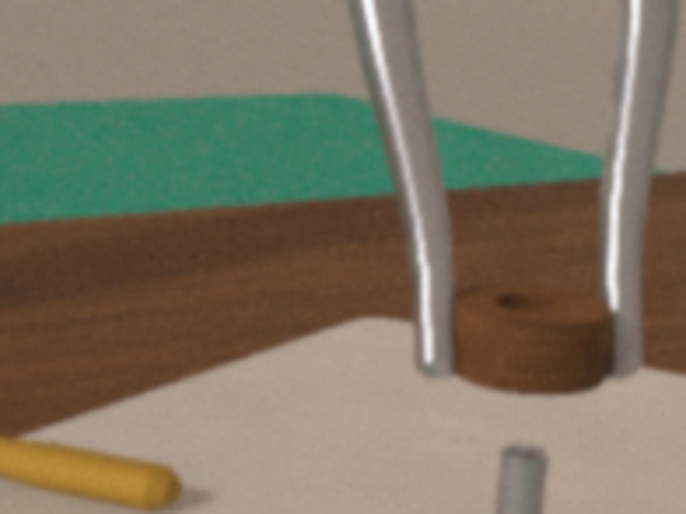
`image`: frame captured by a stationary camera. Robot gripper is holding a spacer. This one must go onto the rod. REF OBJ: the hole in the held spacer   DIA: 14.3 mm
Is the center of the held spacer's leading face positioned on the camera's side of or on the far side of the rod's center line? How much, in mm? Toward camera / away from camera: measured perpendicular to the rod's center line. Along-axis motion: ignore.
Hard to tell from this view: somewhere between 1.0 mm to the far side and 12.0 mm to the far side. A closer look or another angle would help.

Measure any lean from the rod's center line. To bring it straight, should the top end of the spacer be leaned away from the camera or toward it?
Lean it 3.4 degrees away from the camera.

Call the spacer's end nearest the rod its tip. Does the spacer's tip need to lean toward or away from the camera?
It needs to lean toward the camera.

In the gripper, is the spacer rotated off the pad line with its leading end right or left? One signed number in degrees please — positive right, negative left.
0.0

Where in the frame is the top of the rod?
(525,445)

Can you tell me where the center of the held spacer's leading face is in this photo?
(527,373)

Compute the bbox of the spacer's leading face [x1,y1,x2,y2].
[450, 351, 604, 396]

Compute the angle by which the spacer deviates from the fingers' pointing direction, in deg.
26.9

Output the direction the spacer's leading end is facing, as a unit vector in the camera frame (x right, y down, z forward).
[-0.08, 0.94, 0.34]

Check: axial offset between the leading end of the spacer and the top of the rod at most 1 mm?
no

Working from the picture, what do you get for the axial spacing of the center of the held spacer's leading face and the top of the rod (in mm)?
12.9

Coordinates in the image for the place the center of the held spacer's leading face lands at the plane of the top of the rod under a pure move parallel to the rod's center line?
(520,439)

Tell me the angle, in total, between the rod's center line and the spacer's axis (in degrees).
3.8
